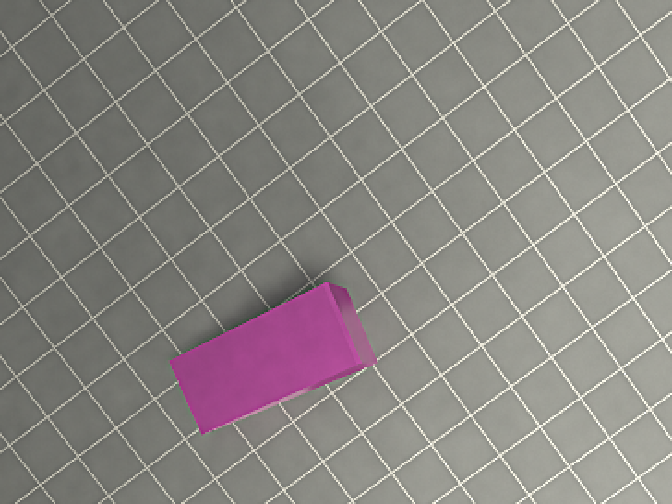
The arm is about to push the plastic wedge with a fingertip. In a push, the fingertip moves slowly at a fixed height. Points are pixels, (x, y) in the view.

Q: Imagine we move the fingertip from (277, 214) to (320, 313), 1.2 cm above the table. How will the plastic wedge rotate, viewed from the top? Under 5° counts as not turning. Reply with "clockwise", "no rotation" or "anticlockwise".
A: clockwise
